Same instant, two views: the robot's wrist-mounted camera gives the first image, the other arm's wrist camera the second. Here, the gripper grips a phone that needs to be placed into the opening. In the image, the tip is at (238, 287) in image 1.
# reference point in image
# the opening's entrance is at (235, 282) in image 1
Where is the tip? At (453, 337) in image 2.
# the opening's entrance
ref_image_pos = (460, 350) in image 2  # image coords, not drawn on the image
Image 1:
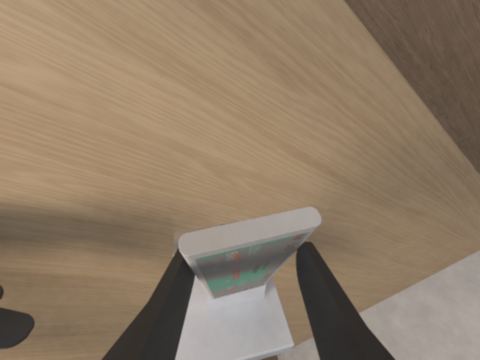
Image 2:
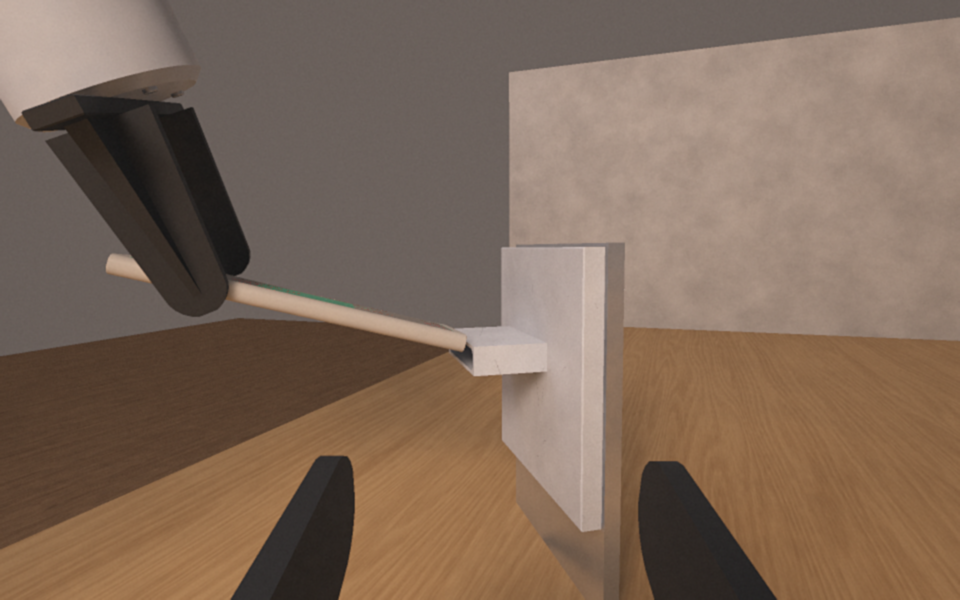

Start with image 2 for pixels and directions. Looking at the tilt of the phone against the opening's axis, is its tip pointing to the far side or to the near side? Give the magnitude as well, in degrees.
2 deg to the far side

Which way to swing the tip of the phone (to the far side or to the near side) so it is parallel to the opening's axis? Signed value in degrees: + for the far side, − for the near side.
-2
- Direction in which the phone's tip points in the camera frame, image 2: [0.94, 0.23, 0.26]

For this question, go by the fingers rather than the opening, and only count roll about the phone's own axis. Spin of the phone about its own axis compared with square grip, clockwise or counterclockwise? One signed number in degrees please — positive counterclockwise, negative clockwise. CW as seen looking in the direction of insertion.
+15
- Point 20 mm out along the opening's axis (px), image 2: (417, 352)
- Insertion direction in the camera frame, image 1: [0.01, 0.76, 0.65]

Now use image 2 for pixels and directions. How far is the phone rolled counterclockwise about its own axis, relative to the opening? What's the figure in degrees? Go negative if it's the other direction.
+2
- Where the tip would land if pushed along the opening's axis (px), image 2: (459, 337)
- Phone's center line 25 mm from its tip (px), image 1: (239, 283)
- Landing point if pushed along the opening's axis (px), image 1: (238, 289)
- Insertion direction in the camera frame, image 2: [0.97, -0.03, 0.25]

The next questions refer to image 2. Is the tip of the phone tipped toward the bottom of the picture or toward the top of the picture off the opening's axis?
Down

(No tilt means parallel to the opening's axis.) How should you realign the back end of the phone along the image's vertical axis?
Tilt it down
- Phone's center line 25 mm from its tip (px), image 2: (402, 325)
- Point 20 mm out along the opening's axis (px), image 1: (234, 272)
